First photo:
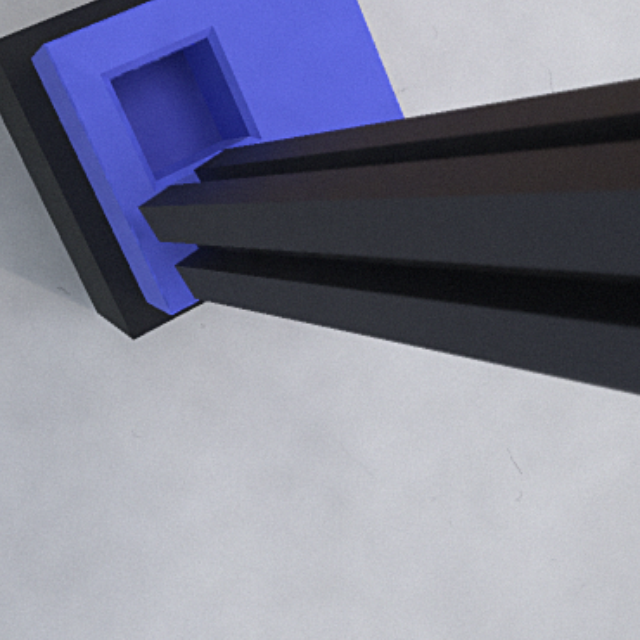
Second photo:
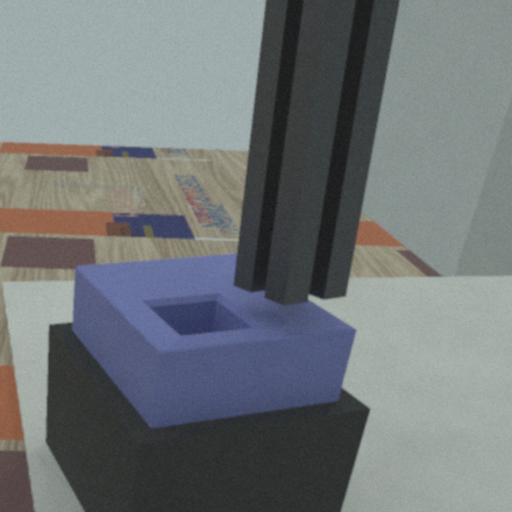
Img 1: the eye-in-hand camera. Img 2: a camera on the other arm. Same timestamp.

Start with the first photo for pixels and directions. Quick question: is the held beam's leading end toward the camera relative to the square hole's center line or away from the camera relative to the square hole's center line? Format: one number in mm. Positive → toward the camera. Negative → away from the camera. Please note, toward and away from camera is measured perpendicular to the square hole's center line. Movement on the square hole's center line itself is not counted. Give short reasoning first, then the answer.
The first photo: tip at [209, 223], square hole at [183, 108]
The second photo: tip at [288, 291], square hole at [201, 313]
Let g be the gap along the axis, d the offset away from the first photo's camera, and s the offset downward in the first photo
s ≈ 21.8 mm
In the first photo it looks -1.4 mm out along the axis: 0.27 g + 0.94 d - 0.22 s = -1.4
In the second photo it looks 8.1 mm out along the axis: 0.93 g + 0.37 d + 0.06 s = 8.1
Solving: g = 6.6 mm, d = 1.7 mm
So: -1.7
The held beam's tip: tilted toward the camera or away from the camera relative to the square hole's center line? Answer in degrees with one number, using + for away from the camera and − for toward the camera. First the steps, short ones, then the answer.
If it were straight, the held beam would be seen about 17° from end-on
It's seen about 22° from end-on
Its tail end leans 22 - 17 = 5° away from the camera, so its tip points toward the camera
So: -5
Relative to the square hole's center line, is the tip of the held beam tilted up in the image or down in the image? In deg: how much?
down, 2 deg
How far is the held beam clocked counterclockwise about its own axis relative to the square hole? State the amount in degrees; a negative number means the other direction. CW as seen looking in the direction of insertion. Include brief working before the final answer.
Across its tip, its midline runs from [182, 177] to [237, 268]
Matched to the square hole, that would run from [187, 174] to [231, 271]
So it's rolled about 7° counterclockwise
So: 7
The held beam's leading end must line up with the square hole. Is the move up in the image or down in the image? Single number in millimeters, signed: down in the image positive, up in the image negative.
-21.8
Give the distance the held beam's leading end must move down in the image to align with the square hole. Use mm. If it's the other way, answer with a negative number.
-21.8
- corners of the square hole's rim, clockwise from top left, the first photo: [110, 78], [209, 35], [253, 136], [158, 181]
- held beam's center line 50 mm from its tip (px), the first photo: [345, 225]
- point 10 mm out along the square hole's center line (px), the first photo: [198, 103]
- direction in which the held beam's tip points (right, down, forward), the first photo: [-0.44, 0.00, 0.90]
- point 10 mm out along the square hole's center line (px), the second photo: [206, 276]
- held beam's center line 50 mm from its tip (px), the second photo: [319, 79]
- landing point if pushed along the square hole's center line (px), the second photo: [283, 315]
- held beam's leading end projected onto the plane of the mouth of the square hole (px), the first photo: [200, 221]
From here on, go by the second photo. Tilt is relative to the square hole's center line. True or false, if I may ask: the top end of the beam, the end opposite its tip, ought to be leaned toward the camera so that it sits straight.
True
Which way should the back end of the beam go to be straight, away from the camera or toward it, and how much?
Toward the camera, 5 degrees.
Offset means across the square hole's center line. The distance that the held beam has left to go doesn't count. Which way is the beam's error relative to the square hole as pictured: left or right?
Right
